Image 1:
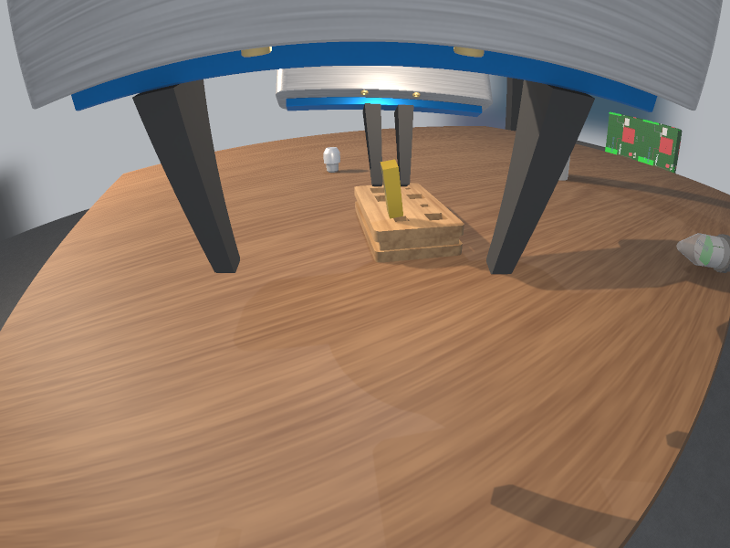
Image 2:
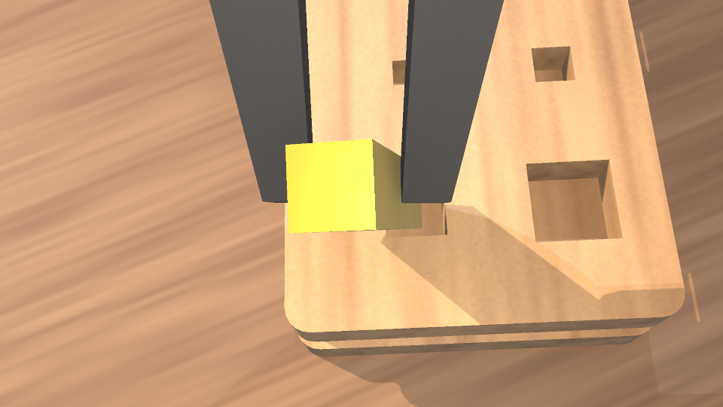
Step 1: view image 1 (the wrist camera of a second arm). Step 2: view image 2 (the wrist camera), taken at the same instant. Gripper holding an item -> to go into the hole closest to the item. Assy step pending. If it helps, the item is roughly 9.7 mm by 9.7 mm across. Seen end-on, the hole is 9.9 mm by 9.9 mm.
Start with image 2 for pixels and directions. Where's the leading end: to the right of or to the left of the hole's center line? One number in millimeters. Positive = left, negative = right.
4.0

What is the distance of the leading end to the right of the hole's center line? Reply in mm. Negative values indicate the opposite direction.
-4.0

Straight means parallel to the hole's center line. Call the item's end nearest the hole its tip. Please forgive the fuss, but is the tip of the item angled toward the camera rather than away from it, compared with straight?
No

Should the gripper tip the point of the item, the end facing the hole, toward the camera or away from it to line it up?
Toward the camera

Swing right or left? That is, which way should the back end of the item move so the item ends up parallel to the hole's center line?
Right
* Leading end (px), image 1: [395, 213]
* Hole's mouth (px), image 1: [400, 218]
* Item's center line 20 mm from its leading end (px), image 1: [392, 189]
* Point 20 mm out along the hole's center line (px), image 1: [400, 191]
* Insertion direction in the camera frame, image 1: [0.03, 0.87, 0.49]
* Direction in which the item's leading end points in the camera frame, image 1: [0.15, 0.64, 0.75]
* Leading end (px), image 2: [390, 199]
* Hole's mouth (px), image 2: [415, 207]
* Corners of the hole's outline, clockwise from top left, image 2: [384, 181], [443, 178], [447, 234], [386, 237]
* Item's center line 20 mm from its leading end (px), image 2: [366, 194]
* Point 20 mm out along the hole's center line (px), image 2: [417, 156]
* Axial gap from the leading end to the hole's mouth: 4.6 mm
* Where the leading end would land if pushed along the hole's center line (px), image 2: [391, 209]
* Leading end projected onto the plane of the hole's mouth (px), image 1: [395, 219]

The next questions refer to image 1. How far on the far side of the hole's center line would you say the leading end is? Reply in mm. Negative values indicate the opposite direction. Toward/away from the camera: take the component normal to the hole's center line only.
-1.0
